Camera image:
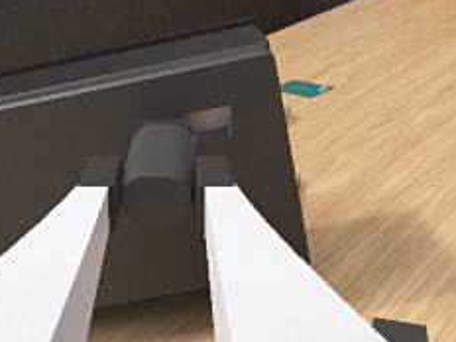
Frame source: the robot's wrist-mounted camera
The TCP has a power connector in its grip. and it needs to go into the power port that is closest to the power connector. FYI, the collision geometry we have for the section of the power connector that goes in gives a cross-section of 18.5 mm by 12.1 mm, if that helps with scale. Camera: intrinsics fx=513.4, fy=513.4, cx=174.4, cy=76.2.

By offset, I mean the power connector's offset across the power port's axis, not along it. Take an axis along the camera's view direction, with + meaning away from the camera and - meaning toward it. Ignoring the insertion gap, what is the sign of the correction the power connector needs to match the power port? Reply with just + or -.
-
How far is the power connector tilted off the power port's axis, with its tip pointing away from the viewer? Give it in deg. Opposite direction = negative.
-2
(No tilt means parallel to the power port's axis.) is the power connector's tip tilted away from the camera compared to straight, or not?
no
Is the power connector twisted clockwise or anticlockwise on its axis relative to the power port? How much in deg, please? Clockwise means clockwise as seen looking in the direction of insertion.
12° clockwise
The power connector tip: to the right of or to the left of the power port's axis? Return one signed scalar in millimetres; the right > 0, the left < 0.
-17.6
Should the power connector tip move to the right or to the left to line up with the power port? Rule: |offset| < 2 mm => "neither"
Right
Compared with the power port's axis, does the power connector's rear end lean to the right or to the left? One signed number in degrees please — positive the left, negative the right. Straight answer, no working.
1
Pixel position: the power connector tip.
(164, 134)
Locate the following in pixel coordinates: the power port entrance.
(209, 125)
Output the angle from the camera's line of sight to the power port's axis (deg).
20
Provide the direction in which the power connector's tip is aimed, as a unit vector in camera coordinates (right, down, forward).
[0.03, -0.28, 0.96]
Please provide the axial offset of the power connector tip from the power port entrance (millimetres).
0.4
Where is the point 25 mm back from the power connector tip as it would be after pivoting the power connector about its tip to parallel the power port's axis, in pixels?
(162, 160)
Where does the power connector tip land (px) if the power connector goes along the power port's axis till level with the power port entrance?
(164, 133)
